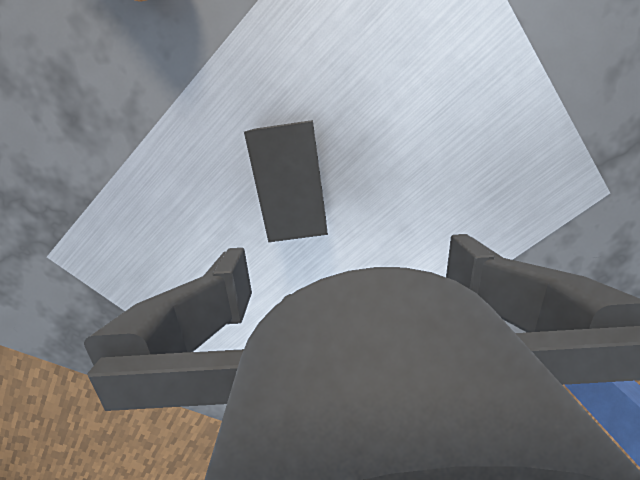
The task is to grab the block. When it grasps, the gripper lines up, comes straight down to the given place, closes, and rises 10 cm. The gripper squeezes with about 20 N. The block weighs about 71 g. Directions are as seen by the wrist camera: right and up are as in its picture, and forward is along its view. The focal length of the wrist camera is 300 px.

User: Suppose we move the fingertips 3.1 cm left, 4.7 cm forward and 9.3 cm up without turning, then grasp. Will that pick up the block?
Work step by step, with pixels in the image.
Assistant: Open fingertips: (214, 100) and (358, 91)
Their height above the table: 1.5 cm
Way in: clear.
Between the pads: nothing. They close 0.5 cm to the side of it.
Answer: No.
